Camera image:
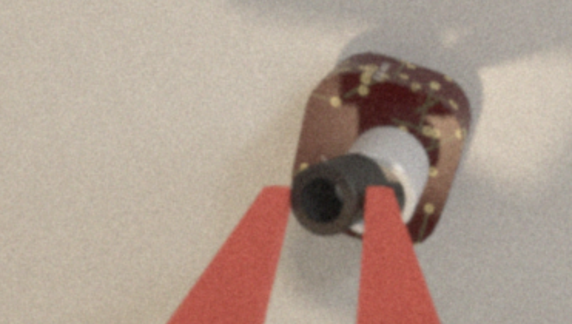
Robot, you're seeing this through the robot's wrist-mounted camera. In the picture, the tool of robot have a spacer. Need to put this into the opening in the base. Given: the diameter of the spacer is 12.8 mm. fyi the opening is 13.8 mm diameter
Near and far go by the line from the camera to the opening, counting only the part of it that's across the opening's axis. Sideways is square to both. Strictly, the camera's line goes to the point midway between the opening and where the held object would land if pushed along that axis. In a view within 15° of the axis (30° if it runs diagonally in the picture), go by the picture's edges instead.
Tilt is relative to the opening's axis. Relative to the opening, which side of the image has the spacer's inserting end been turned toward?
Right
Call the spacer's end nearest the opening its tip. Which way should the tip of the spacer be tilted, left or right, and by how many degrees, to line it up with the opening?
Left, 13.2 degrees
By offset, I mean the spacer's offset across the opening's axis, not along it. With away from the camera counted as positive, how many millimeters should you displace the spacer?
1 mm
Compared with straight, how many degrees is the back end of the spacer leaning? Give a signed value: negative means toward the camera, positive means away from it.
-7.3°
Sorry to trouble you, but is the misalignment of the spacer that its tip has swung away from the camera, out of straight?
Yes
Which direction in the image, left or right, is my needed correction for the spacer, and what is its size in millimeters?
Right, 3 mm
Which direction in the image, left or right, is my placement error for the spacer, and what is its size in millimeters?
Left, 3 mm
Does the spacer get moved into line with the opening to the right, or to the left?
right
